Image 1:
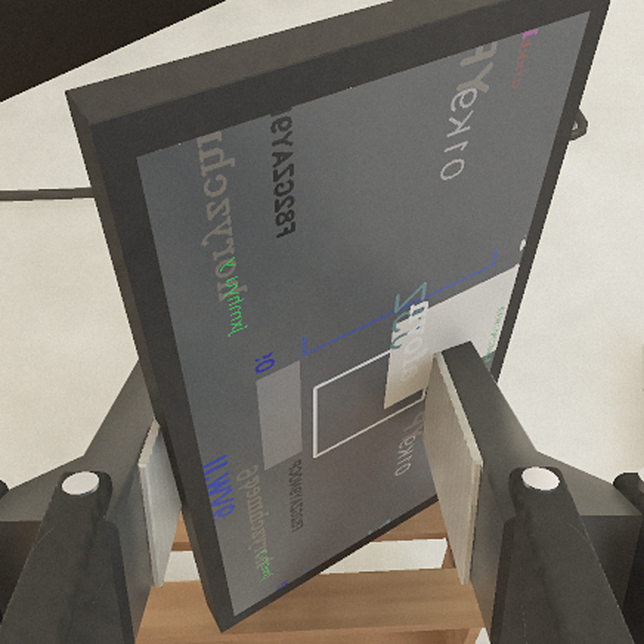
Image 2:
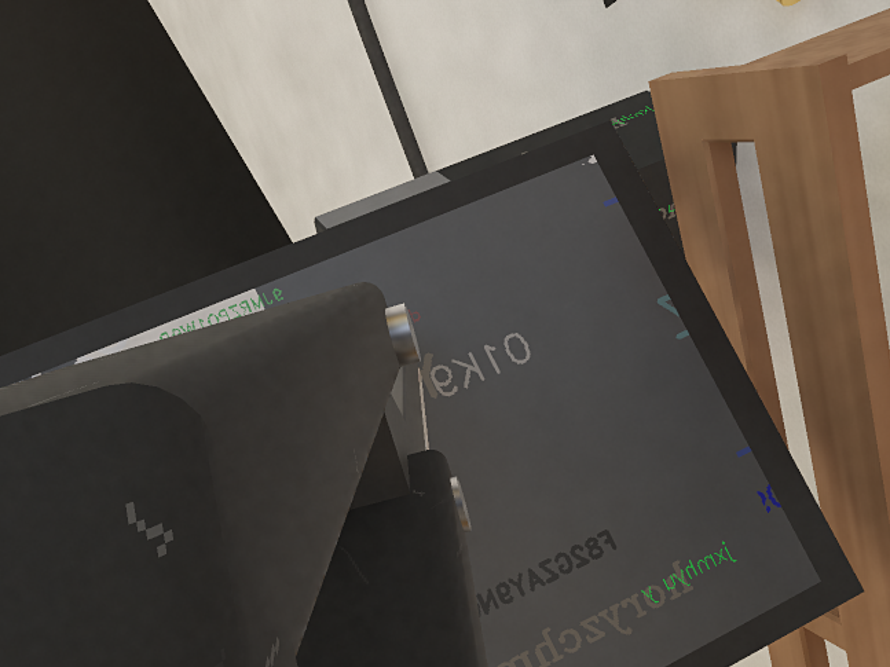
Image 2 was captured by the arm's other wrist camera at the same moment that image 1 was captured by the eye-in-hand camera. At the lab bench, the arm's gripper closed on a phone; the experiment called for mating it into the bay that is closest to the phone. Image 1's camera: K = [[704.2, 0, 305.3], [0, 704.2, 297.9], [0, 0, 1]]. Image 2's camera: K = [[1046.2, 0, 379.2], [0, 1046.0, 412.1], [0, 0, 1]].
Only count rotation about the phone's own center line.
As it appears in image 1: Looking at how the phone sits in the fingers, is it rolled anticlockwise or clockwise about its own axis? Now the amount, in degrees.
31 deg anticlockwise

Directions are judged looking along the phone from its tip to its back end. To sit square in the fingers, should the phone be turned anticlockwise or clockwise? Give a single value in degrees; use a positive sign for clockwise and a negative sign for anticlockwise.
-31

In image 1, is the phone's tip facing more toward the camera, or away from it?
Away
